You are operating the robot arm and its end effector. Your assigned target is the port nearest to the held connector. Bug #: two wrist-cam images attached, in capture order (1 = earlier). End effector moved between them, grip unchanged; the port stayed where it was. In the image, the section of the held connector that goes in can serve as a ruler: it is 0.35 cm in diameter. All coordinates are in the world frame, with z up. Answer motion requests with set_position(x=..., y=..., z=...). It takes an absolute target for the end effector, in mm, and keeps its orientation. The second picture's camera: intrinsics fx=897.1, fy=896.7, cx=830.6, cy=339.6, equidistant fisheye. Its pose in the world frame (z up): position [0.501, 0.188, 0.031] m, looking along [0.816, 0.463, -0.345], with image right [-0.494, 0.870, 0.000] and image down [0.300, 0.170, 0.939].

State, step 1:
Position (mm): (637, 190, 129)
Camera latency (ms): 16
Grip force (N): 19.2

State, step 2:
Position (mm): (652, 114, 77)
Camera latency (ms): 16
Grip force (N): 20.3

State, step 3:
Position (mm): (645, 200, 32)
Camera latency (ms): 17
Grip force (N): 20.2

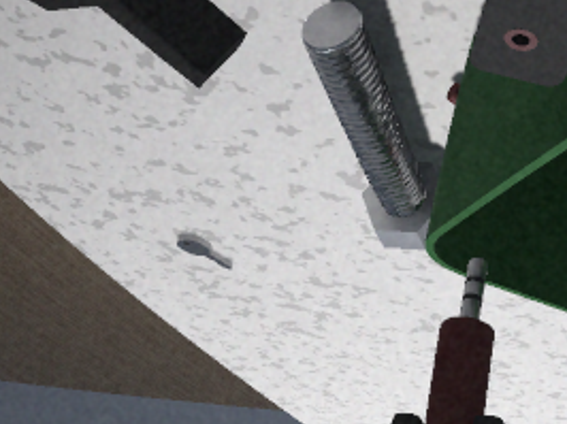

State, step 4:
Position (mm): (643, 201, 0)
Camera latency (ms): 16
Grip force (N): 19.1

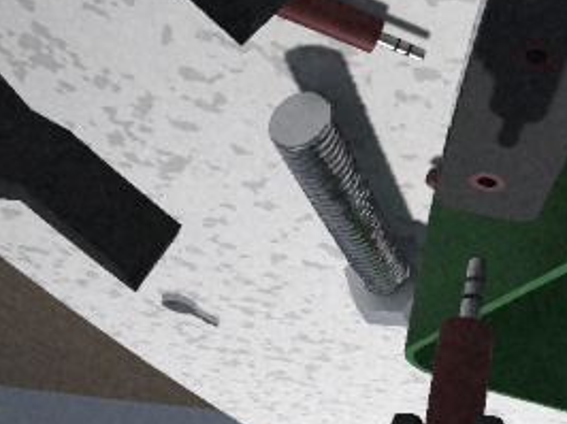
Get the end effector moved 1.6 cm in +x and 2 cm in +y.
set_position(x=659, y=221, z=0)

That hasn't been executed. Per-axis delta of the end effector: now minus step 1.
(6, 11, -129)
